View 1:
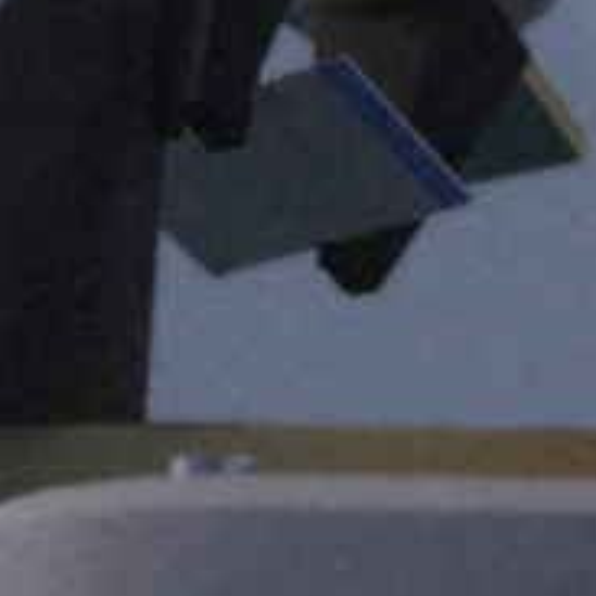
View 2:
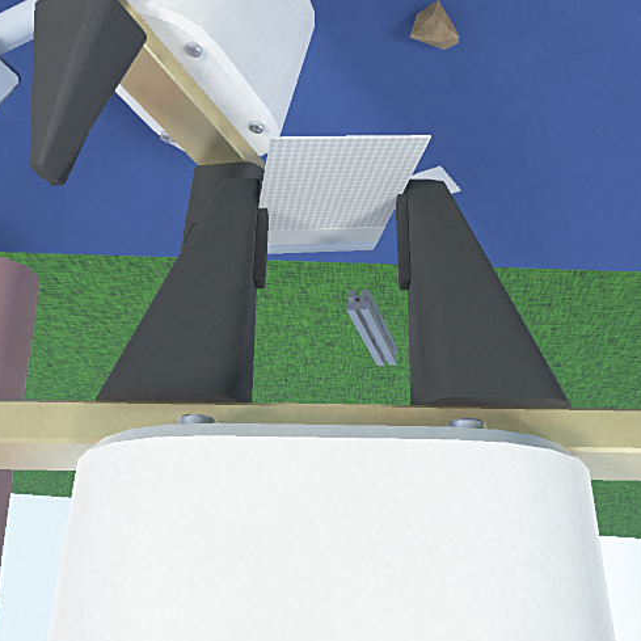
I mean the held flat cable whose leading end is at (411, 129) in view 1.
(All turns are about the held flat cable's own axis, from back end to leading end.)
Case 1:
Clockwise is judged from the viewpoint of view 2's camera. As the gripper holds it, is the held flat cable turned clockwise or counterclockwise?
Counterclockwise
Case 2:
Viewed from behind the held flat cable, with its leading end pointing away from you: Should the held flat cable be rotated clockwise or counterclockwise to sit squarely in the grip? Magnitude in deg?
7° clockwise
